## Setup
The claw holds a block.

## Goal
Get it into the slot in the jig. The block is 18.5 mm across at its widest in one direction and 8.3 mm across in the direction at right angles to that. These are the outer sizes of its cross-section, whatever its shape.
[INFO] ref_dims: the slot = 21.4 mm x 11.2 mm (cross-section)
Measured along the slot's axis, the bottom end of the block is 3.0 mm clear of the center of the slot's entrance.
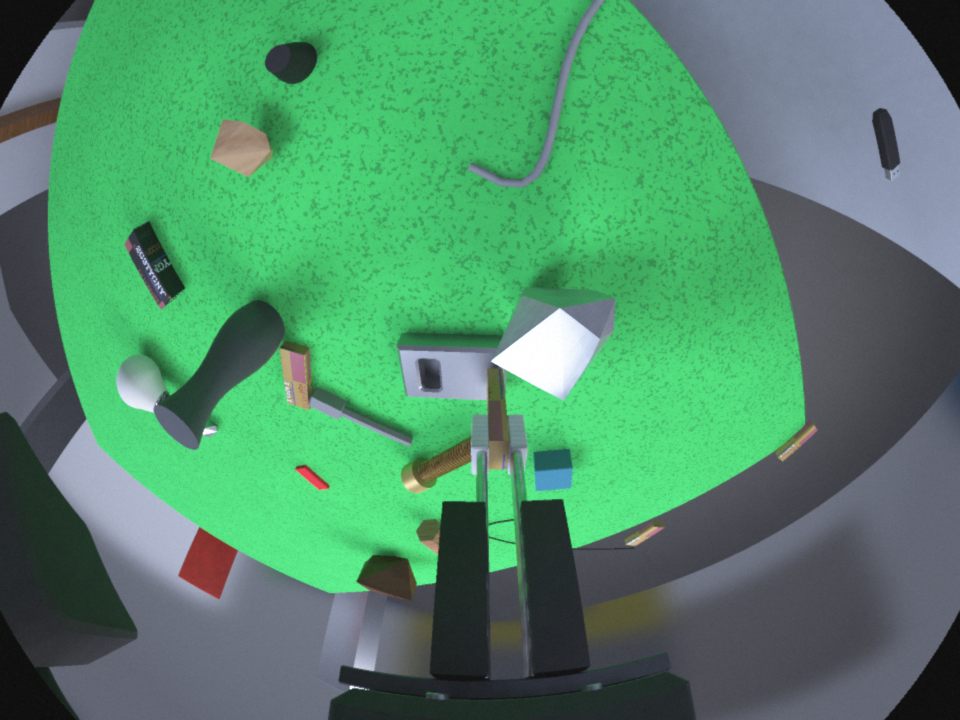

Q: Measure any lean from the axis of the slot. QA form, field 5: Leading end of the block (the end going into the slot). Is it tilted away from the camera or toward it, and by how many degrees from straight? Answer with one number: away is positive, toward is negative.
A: 5°
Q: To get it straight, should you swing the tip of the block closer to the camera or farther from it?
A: closer
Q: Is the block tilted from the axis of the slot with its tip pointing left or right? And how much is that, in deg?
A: 2 degrees left
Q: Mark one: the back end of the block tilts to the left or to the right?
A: right
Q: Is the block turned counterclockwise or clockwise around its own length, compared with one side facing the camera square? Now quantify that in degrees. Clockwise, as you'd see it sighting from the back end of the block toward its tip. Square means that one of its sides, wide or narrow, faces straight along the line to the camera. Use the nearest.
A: 4 degrees clockwise
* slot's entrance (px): [429, 375]
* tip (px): [494, 382]
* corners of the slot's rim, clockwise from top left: [417, 359], [437, 360], [440, 390], [421, 390]
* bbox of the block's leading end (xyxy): [486, 368, 502, 396]
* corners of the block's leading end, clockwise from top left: [486, 368], [502, 368], [501, 396], [486, 396]
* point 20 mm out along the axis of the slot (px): [422, 401]
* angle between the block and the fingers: 0 degrees
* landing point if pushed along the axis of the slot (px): [494, 379]
